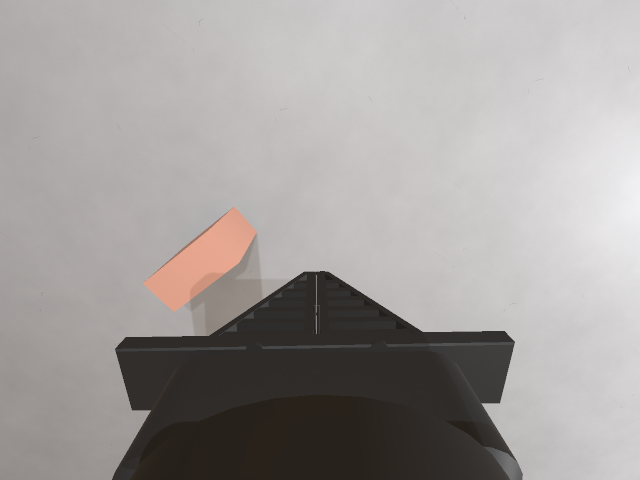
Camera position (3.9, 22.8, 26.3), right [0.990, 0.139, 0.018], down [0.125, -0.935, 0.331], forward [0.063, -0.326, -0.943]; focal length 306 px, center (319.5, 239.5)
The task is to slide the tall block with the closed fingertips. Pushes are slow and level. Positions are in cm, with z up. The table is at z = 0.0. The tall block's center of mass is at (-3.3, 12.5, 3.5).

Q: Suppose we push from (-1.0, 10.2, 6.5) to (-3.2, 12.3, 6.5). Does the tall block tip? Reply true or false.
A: true
